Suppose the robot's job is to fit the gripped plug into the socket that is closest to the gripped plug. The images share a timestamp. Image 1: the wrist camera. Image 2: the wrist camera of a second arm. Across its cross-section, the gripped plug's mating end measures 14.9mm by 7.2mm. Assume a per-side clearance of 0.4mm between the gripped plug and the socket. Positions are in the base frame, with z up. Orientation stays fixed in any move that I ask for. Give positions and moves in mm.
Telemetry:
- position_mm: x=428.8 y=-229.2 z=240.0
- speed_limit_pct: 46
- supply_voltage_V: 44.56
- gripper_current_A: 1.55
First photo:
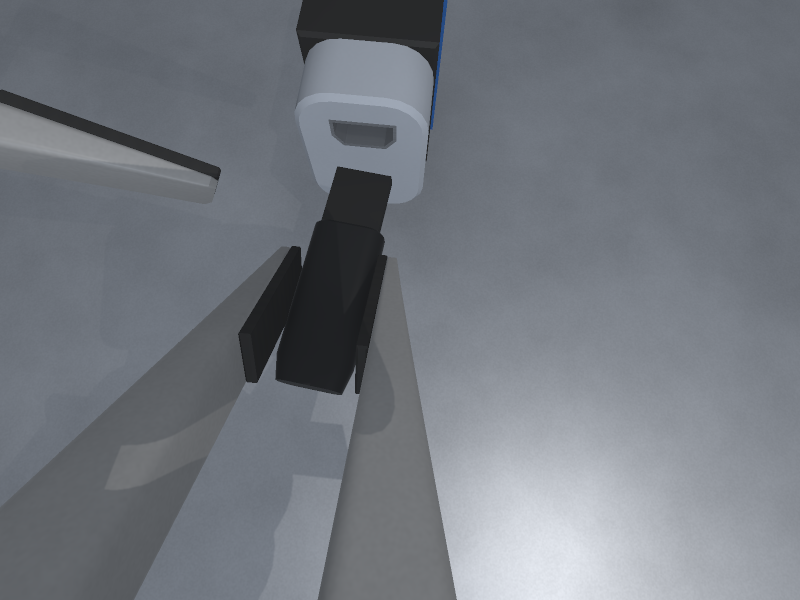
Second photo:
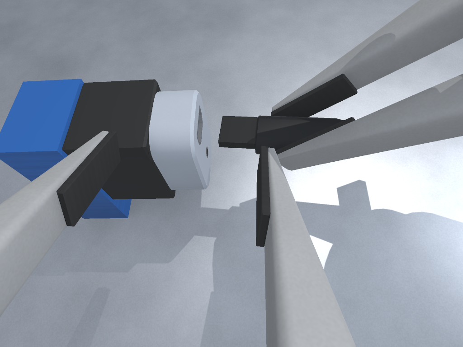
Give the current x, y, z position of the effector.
x=428.8 y=-229.2 z=240.0
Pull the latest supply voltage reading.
44.56 V
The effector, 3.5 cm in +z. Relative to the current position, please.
x=0.0 y=0.0 z=35.0
